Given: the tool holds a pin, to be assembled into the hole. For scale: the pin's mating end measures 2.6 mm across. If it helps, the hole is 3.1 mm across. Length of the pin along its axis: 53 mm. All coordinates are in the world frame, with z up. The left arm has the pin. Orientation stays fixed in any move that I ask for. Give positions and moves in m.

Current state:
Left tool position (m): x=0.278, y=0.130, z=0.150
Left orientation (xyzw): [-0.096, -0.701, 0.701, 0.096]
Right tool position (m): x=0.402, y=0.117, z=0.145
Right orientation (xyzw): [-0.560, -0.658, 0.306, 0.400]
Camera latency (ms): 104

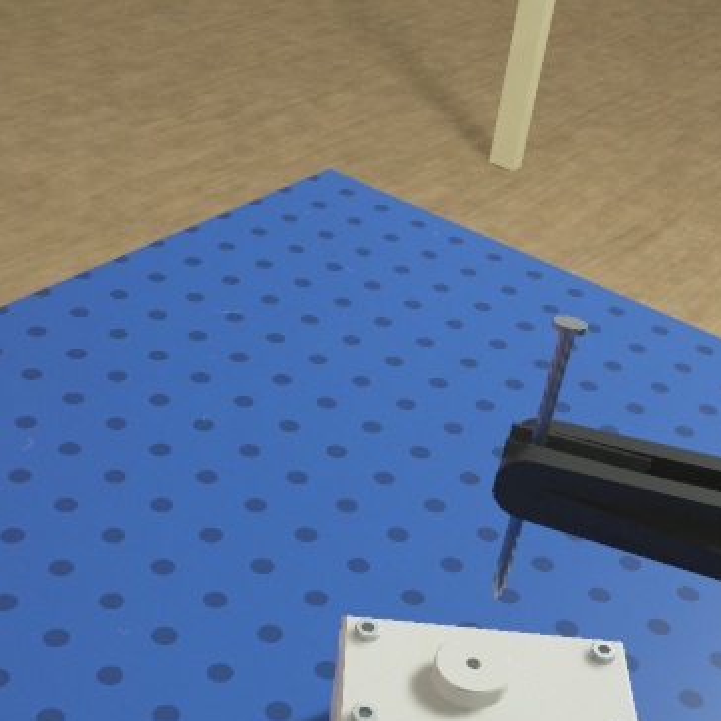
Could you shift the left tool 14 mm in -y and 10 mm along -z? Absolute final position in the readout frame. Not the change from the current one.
x=0.278, y=0.116, z=0.140
